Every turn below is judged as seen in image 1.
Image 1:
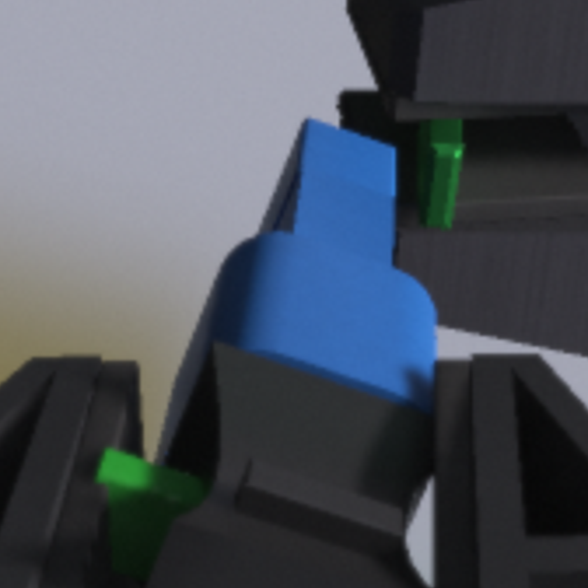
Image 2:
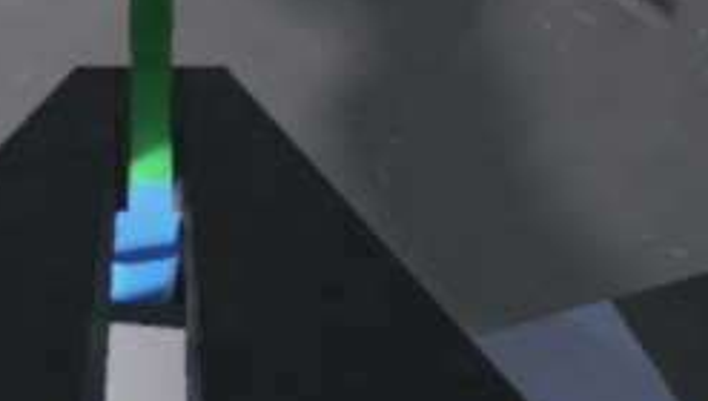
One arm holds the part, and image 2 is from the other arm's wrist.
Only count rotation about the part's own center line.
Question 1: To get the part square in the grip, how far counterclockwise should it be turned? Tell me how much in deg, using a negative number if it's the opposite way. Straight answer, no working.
21

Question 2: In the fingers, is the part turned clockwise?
Yes

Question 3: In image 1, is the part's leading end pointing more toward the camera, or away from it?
Away
